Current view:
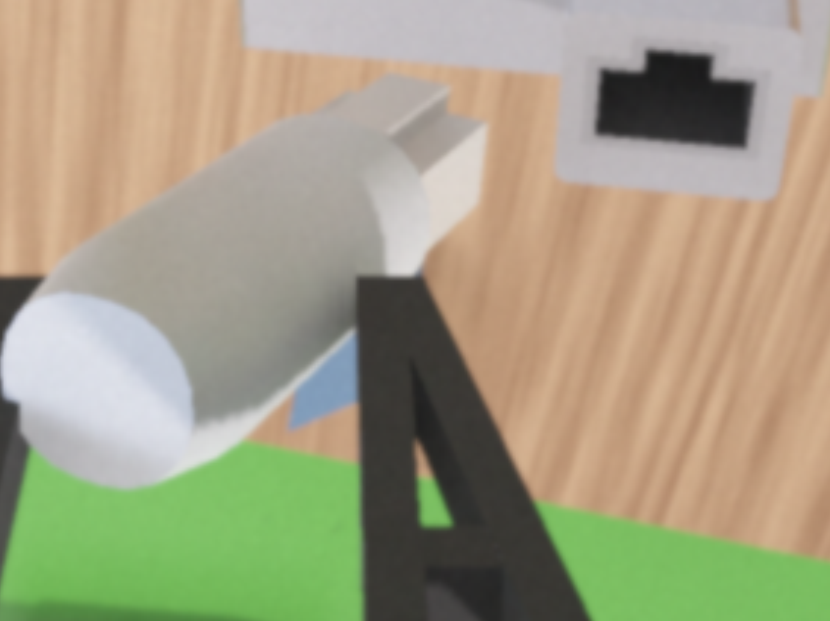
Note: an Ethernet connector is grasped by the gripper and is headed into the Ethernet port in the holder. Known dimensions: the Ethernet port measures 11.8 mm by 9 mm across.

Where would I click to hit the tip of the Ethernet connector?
(413, 145)
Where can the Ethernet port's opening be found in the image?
(673, 108)
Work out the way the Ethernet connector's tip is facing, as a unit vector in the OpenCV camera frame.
[0.41, -0.18, 0.90]
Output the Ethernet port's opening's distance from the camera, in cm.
14.7 cm
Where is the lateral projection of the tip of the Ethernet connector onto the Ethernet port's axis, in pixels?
(673, 146)
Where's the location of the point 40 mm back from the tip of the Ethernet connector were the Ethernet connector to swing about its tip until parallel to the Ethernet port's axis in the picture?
(331, 576)
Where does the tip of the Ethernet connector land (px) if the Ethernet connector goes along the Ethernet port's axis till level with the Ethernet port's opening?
(420, 108)
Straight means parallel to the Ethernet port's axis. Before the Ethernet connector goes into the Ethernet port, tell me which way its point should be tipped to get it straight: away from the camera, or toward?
Toward
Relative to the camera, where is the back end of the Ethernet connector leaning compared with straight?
Toward the camera
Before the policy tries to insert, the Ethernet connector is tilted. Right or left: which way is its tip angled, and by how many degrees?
Right, 16 degrees
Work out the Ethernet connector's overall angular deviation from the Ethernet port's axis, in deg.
26 degrees
